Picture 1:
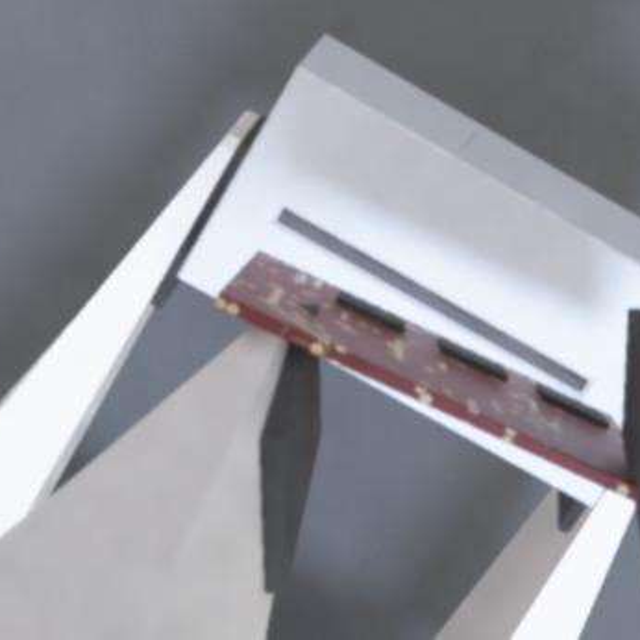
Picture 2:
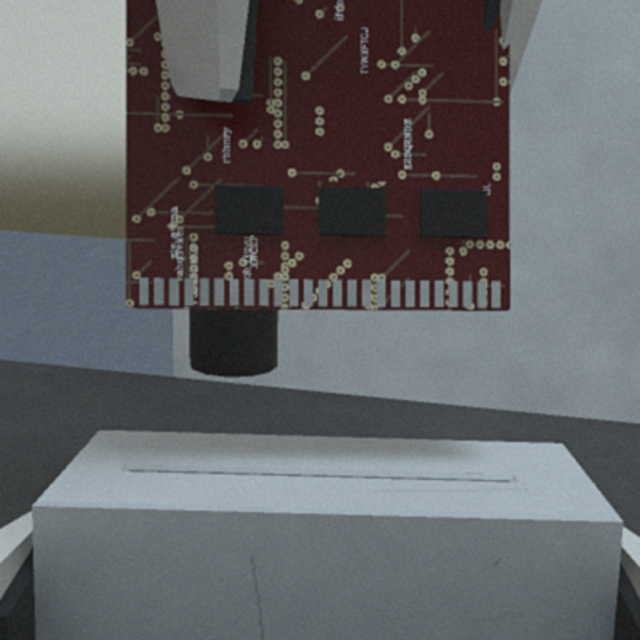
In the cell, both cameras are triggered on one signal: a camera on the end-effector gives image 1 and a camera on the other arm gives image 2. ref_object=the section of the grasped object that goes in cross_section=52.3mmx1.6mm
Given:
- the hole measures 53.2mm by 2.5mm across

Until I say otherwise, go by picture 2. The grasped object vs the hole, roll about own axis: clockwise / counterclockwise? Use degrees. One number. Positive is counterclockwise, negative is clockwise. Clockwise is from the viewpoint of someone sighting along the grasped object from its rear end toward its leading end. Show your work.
Across its leading end, its midline runs from (131, 308) to (504, 310)
Matched to the hole, that would run from (133, 309) to (507, 309)
So it's rolled about 5° counterclockwise
So: 5
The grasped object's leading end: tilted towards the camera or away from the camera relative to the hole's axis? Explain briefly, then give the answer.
If it were straight, the grasped object would be seen about 82° from end-on
It's seen about 95° from end-on
Its rear end leans 95 - 82 = 13° away from the camera, so its leading end points towards the camera
So: Towards
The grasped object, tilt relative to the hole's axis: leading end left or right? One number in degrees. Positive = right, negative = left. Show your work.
Leading end at (321, 309)
30 mm back along its center line: (321, 90)
If it were straight, that would be at (327, 82)
The difference has a component of 6.5 px left
At about 7.47 px/mm, that's 6.5 / 7.47 = 0.9 mm
Its rear end leans asin(0.9 / 30) = 2° that way, so its leading end points right
So: 2
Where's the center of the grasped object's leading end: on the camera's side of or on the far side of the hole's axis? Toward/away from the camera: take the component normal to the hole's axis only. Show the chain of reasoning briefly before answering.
Picture 2: leading end at (321, 309), hole at (320, 473)
Picture 1: leading end at (434, 338), hole at (434, 303)
Let g be the gap along the axis, d the offset away from picture 2's camera, and s the offset to the right in picture 2
s ≈ -0.5 mm
In picture 2 it looks 22.3 mm out along the axis: 0.96 g + 0.28 d = 22.3
In picture 1 it looks 4.6 mm out along the axis: 0.33 g - 0.88 d + 0.35 s = 4.6
Solving: g = 22.4 mm, d = 3.0 mm
So: Far side
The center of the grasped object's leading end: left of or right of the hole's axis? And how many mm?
0.5 mm left
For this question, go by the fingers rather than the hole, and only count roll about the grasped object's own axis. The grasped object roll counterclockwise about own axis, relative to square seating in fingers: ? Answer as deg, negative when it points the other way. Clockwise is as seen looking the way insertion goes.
-25
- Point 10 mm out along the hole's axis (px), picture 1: (431, 326)
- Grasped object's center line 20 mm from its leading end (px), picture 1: (439, 364)
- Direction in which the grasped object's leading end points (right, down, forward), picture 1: [-0.08, -0.02, 1.00]
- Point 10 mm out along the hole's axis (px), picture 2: (322, 402)
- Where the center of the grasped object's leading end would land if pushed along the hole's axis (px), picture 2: (317, 466)
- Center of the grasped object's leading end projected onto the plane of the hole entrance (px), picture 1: (441, 284)
